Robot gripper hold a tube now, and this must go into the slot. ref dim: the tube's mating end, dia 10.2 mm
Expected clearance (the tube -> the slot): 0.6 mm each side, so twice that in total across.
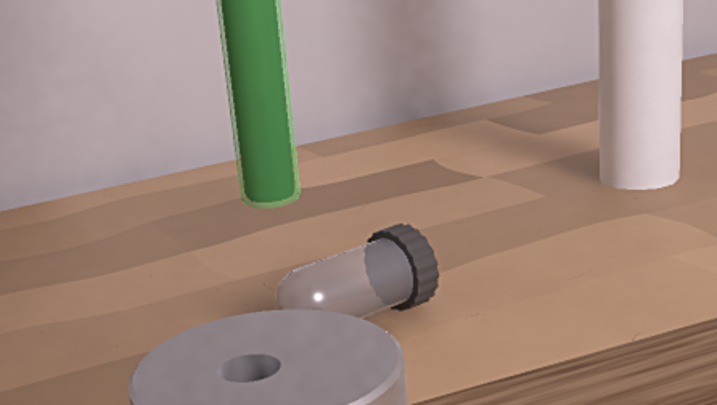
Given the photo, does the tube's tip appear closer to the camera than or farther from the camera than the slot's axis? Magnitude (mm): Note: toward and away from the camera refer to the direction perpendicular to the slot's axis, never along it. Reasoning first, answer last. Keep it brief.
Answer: Tip at (271, 199), slot at (249, 367)
Gap along the axis ≈ 29.2 mm
Pushed straight in, it lands at (289, 354)
Its miss has a component of 8.1 px farther from the camera
Scale that way ≈ 2.36 px/mm
Offset = 8.1 / 2.36 = 3.4 mm
Final answer: Farther, 3.4 mm
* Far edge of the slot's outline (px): (248, 354)
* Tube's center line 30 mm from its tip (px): (250, 20)
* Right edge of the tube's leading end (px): (297, 196)
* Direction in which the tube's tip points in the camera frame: [0.10, 0.91, 0.39]
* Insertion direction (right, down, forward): [0.10, 0.91, 0.39]
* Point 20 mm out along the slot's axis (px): (235, 262)
